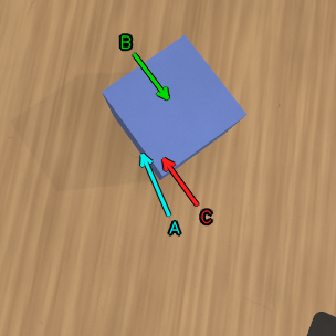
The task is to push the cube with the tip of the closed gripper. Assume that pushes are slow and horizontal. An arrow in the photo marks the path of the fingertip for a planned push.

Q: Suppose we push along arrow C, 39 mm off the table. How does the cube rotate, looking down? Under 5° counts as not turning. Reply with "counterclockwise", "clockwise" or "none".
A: clockwise
